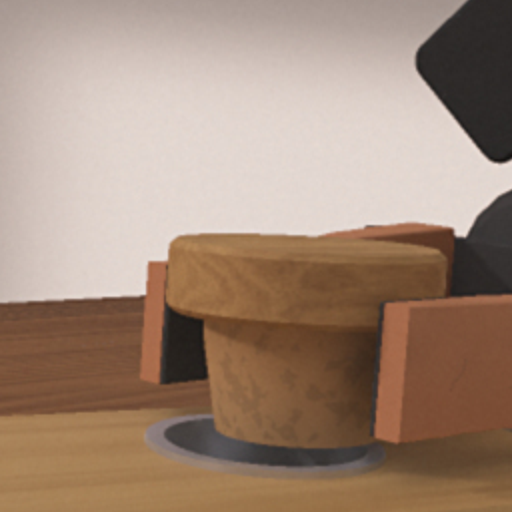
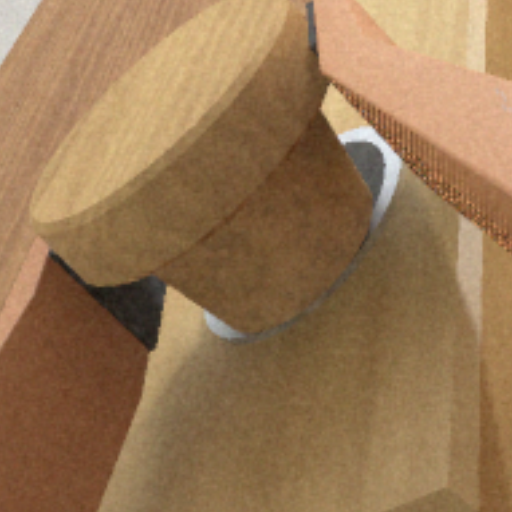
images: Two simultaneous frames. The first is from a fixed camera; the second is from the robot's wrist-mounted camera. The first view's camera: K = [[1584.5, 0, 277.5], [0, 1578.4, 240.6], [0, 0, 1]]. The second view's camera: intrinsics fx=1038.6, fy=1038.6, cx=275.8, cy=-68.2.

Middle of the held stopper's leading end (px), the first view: [297, 431]
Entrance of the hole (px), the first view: [265, 440]
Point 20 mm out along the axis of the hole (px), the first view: [277, 307]
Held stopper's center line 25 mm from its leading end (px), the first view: [306, 266]
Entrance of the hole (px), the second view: [299, 225]
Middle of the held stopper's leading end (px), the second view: [296, 252]
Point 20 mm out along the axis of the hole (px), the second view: [199, 126]
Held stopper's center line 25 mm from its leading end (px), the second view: [170, 116]
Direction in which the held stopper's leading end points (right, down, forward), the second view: [0.63, 0.74, 0.22]
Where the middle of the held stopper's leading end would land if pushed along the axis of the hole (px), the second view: [300, 255]
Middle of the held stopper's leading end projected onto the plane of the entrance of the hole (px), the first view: [297, 435]
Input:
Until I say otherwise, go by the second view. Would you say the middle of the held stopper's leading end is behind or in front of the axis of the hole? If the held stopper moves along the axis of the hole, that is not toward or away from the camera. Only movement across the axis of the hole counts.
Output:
In front
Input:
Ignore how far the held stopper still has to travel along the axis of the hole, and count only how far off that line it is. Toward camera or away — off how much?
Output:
6.4 mm toward the camera.
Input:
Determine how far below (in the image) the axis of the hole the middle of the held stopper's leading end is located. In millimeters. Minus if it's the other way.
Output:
2.7
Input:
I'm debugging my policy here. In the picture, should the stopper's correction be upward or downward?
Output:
Upward
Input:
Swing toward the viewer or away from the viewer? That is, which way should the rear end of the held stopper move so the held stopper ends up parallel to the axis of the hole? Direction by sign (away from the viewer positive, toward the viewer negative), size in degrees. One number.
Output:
1
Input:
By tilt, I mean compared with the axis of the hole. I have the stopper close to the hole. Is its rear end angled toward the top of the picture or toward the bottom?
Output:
Top
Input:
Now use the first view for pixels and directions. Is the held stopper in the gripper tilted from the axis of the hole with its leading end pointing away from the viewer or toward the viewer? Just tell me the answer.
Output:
Toward
